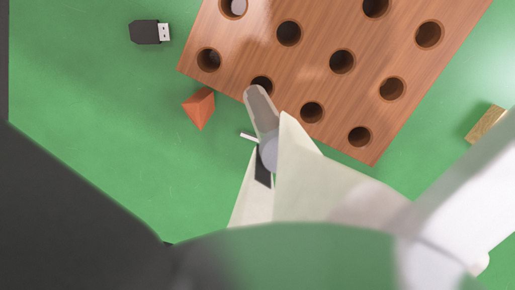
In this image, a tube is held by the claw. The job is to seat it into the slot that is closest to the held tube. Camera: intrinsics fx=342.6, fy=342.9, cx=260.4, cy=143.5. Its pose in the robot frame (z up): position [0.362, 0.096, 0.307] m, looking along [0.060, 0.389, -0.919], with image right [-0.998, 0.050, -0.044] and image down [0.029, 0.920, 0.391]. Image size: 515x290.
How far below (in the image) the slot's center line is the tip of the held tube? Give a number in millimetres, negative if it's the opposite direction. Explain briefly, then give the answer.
Leading end at (254, 95), slot at (261, 88)
Gap along the axis ≈ 16.5 mm
Pushed straight in, it lands at (255, 90)
Its miss has a component of 2.3 px toward the bottom of the picture
Scale that way ≈ 1.27 px/mm
Offset = 2.3 / 1.27 = 1.8 mm
Final answer: +1.8
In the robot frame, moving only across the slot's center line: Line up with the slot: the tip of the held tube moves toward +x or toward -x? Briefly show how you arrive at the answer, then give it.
Move to the right ≈ 4.1 mm, along [-1.00, 0.05, 0.00]
Move toward the bottom of the picture ≈ -1.8 mm, along [0.05, 1.00, 0.00]
x: 4.1 × -1.0 + -1.8 × 0.05 = -4.2 mm
Final answer: -x
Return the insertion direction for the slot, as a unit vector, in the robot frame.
[0.00, 0.00, -1.00]
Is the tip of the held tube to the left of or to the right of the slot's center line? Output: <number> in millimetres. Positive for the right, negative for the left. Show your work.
Leading end at (254, 95), slot at (261, 88)
Gap along the axis ≈ 16.5 mm
Pushed straight in, it lands at (255, 90)
Its miss has a component of 5.3 px to the left
Scale that way ≈ 1.29 px/mm
Offset = 5.3 / 1.29 = 4.1 mm
Final answer: -4.1
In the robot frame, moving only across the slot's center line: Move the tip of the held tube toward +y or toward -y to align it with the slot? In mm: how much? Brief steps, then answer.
Move to the right ≈ 4.1 mm, along [-1.00, 0.05, 0.00]
Move toward the bottom of the picture ≈ -1.8 mm, along [0.05, 1.00, 0.00]
y: 4.1 × 0.05 + -1.8 × 1.0 = -1.6 mm
Final answer: -y, 1.6 mm
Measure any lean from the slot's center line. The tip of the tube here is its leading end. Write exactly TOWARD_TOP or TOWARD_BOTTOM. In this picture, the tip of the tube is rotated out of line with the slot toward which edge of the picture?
TOWARD_TOP
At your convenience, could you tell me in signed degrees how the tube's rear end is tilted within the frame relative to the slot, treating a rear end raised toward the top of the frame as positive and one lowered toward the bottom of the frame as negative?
-2°
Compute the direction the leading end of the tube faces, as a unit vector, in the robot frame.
[0.20, -0.04, -0.98]
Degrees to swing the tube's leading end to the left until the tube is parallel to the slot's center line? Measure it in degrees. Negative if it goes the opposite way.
-12
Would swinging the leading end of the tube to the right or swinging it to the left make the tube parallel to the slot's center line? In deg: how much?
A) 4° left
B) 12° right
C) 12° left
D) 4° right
B
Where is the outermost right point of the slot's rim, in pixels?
(272, 88)
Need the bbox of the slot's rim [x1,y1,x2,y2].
[249, 76, 272, 99]
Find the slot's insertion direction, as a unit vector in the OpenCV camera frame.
[0.04, -0.39, 0.92]
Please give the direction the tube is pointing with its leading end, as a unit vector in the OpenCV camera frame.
[-0.16, -0.42, 0.90]
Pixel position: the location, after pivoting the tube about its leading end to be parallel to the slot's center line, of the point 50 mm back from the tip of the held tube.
(249, 117)
